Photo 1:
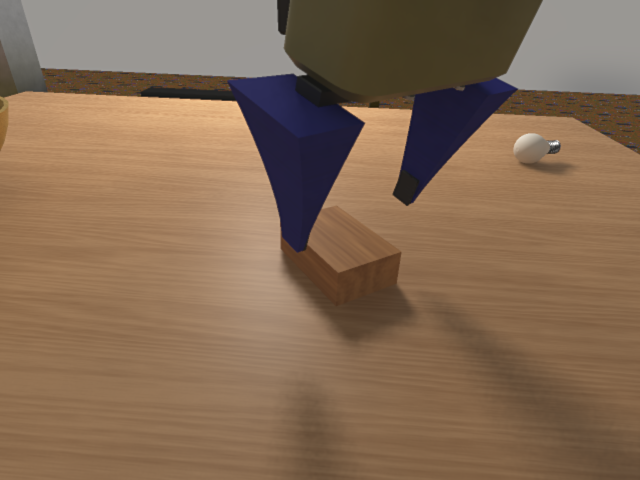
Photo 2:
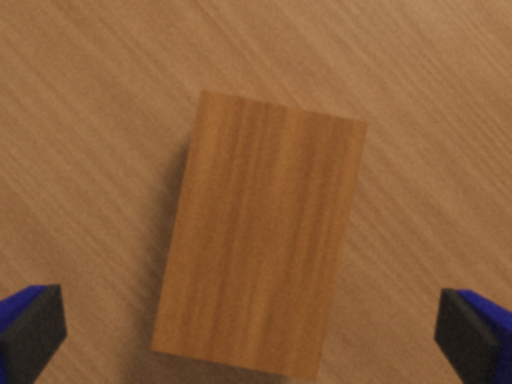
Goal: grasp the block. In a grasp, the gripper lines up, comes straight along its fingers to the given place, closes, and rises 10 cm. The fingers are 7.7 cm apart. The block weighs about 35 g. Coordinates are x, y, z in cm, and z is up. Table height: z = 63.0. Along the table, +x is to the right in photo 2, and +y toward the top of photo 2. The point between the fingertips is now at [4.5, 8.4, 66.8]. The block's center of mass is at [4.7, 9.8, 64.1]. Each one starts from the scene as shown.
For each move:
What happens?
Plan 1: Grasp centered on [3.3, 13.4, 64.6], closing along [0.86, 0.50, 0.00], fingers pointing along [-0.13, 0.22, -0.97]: A finger catches its edge, and pushes it aside.
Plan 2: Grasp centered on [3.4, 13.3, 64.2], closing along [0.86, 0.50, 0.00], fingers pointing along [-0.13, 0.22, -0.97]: It slips out as the fingers close.
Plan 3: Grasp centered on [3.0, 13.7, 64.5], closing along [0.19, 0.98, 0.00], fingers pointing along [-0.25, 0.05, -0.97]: A finger hits the block on the way in.
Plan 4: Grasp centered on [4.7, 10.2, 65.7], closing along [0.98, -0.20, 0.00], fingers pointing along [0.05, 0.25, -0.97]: The fingers miss it, and close on air.
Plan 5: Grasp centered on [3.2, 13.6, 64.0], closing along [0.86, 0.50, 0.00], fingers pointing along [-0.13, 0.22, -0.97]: It slips out as the fingers close.
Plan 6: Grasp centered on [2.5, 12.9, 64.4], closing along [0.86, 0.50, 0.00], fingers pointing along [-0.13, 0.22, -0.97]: It slips out as the fingers close.
